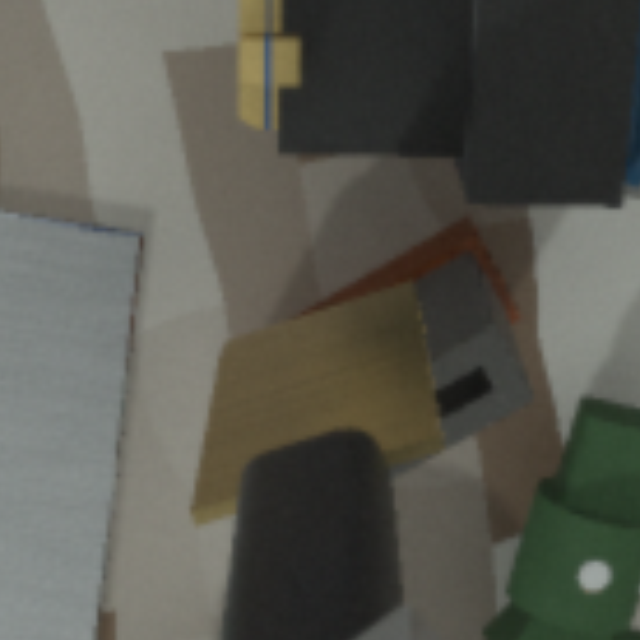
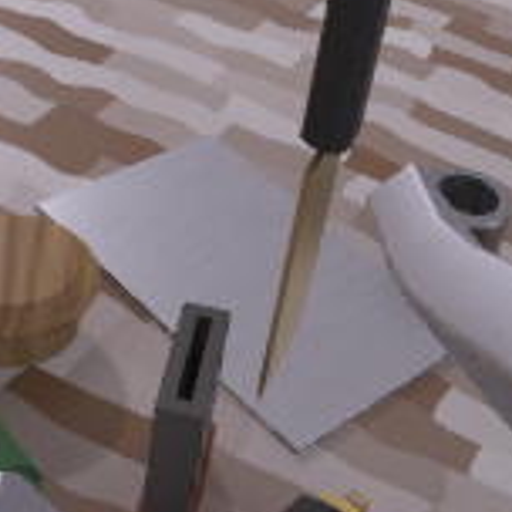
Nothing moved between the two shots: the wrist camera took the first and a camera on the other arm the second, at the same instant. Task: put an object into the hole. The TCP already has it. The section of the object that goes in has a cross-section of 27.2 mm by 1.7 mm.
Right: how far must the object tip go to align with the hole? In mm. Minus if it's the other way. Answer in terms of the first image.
9.8

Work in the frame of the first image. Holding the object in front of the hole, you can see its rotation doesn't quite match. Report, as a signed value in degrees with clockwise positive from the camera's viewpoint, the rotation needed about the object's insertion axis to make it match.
-13 degrees

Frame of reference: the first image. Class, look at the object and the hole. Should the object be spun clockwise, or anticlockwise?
anticlockwise

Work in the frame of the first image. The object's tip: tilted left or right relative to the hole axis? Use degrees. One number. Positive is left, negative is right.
0

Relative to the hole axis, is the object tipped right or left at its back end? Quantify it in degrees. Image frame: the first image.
0°

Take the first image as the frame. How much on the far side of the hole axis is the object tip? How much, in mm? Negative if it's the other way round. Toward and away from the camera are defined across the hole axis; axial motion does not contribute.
-17.8

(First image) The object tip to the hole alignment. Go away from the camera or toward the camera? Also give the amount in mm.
Away, 17.8 mm
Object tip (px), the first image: (319, 313)
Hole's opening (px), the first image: (396, 429)
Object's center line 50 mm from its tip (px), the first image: (317, 427)
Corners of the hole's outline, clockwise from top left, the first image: (299, 468), (481, 365), (495, 389), (313, 491)
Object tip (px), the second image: (277, 364)
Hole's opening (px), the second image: (194, 356)
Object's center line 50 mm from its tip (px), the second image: (314, 205)
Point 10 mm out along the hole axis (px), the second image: (199, 328)
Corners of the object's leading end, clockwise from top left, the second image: (294, 330), (297, 331), (260, 401), (256, 399)
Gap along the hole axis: 2.6 mm
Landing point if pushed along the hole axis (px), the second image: (275, 371)
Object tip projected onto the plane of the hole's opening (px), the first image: (319, 308)
